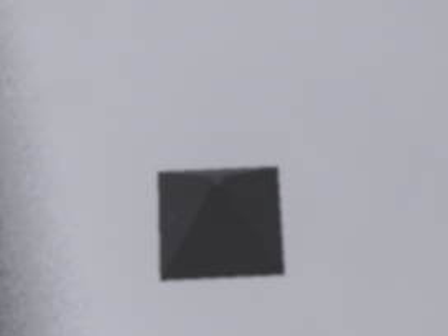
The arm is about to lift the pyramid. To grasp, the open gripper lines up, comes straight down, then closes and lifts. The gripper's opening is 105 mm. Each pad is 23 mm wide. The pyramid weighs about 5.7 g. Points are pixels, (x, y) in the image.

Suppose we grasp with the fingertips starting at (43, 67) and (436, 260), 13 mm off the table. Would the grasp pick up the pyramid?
No.
